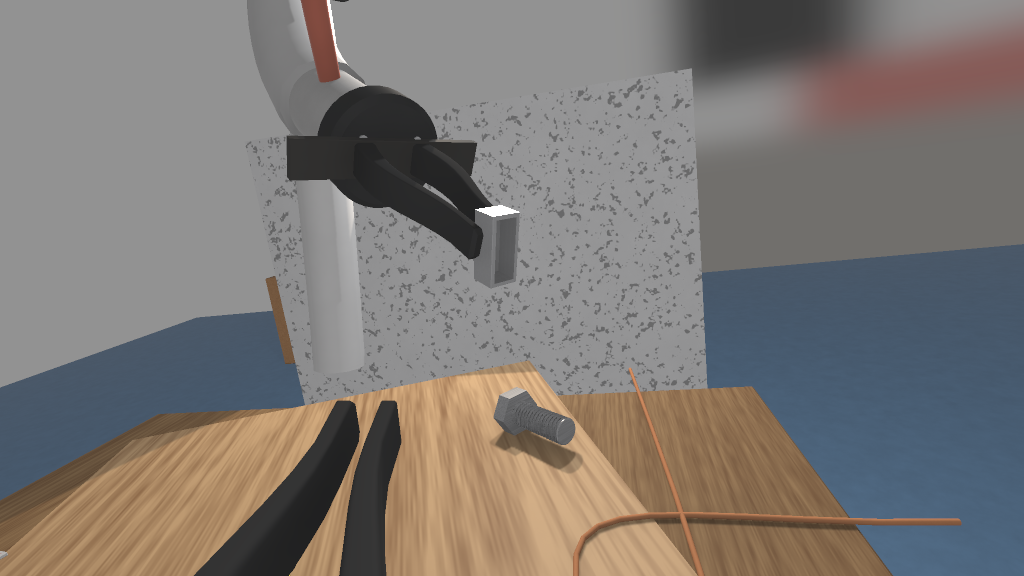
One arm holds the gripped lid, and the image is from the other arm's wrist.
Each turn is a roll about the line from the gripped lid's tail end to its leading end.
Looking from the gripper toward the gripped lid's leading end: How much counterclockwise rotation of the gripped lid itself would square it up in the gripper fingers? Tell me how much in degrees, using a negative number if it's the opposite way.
4
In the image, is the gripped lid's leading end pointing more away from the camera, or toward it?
toward
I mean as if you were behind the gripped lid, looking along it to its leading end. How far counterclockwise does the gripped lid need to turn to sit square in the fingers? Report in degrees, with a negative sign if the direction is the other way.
4
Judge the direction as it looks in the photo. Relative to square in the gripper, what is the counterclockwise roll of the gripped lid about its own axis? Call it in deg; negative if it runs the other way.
4
